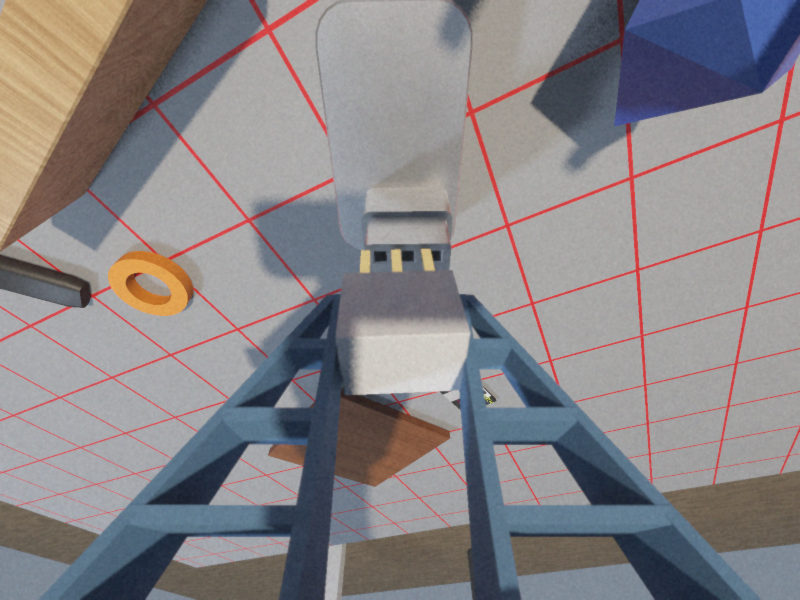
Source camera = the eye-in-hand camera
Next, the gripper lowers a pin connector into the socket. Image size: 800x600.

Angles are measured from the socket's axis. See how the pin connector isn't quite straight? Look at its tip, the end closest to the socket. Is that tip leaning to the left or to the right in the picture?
Left
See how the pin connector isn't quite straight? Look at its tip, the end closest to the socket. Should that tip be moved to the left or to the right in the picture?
Right
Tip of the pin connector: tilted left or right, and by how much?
Left by 2.9°
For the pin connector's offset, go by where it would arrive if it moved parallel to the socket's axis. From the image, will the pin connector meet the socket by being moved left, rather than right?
No
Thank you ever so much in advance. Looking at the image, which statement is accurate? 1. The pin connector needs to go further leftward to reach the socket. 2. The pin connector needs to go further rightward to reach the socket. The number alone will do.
2
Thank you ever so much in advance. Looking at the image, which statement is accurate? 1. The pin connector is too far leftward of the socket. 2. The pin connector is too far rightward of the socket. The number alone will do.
1
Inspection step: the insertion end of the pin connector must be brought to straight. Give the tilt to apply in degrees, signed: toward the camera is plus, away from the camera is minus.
2.2°
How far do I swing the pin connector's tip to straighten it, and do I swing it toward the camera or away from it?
2.2°, toward the camera
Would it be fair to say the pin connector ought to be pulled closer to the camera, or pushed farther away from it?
pushed
